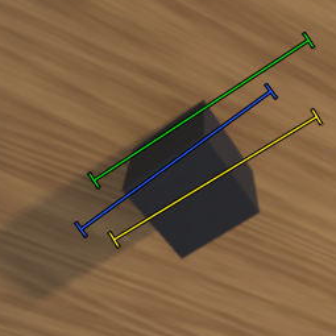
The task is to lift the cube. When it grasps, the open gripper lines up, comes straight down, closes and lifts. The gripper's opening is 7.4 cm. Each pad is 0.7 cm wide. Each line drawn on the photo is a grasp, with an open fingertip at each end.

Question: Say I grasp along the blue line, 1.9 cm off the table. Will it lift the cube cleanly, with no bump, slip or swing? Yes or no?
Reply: Yes
